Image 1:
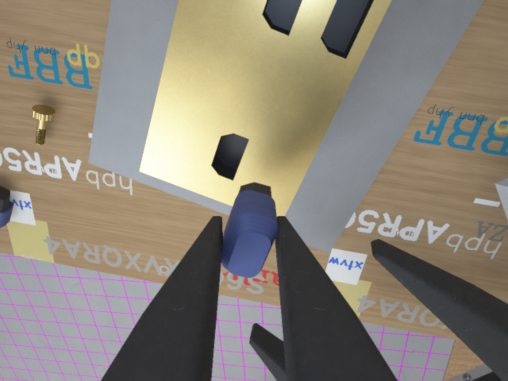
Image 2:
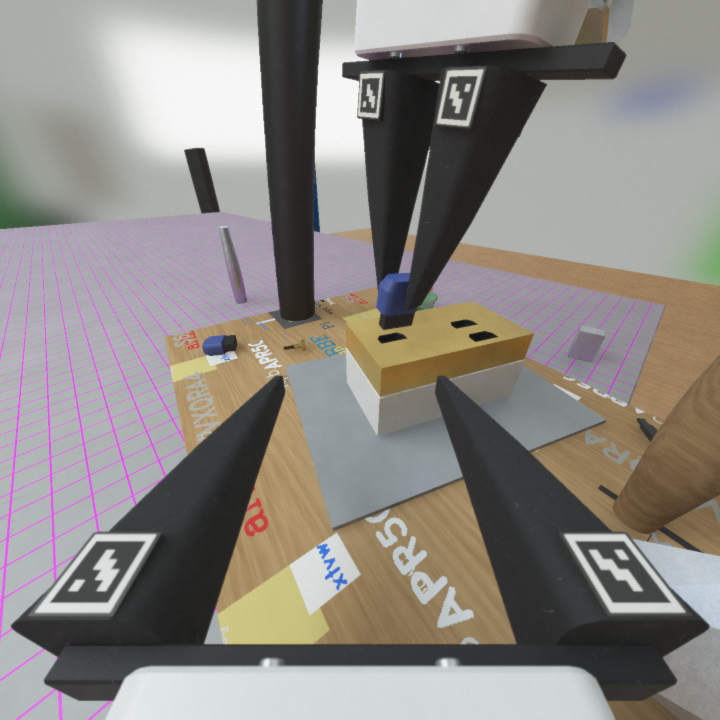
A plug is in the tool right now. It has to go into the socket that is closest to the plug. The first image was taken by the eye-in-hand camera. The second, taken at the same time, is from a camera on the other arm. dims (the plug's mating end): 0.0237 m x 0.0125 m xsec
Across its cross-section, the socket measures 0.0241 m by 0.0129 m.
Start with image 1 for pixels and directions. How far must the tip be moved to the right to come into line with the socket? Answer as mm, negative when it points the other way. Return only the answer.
-16
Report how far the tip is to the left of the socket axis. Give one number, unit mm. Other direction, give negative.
-16
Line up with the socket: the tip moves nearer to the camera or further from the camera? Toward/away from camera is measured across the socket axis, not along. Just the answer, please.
Nearer
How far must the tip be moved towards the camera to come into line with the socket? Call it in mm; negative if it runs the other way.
8
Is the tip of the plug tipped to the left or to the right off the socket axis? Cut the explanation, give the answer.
Left
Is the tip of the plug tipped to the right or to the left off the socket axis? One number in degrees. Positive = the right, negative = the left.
-8
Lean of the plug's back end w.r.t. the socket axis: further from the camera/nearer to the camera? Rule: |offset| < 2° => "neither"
Nearer
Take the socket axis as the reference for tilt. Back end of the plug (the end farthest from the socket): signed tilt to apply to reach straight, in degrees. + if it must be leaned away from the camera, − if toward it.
3°
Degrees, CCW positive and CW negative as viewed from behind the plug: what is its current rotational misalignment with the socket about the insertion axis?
2°
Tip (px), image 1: (248, 204)
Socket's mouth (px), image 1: (228, 155)
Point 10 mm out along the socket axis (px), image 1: (224, 165)
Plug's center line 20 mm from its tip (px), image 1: (248, 230)
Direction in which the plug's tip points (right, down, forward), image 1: [0.00, -0.51, 0.86]
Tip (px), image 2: (393, 323)
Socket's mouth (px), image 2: (391, 337)
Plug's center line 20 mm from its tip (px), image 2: (398, 298)
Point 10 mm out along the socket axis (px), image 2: (392, 326)
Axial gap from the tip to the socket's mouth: 22 mm
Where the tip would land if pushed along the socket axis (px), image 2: (391, 348)
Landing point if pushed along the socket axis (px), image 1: (255, 181)
